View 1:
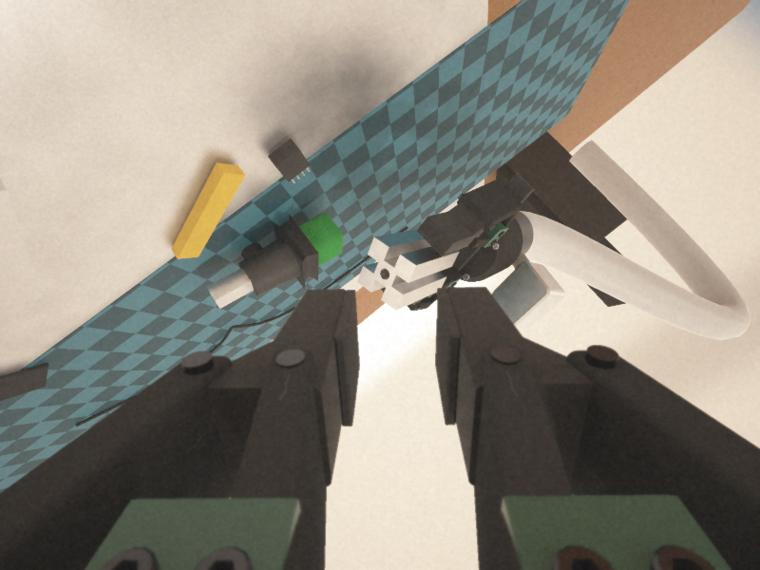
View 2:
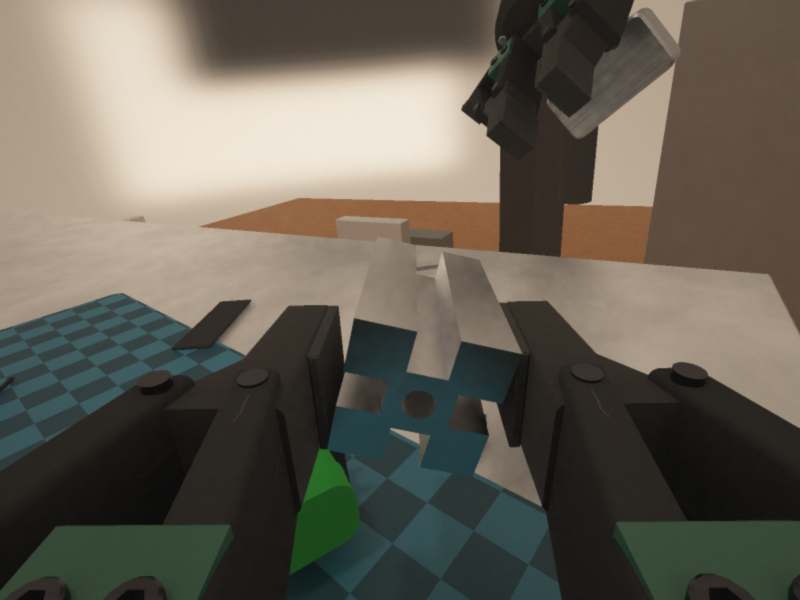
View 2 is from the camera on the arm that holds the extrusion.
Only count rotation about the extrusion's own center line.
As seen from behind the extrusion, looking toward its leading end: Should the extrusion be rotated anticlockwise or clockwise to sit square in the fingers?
Anticlockwise
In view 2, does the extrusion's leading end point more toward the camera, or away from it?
Away
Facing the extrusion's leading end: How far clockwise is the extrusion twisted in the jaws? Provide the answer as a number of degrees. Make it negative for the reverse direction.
-14.7
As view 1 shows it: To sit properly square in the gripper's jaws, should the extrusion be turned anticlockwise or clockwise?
Clockwise
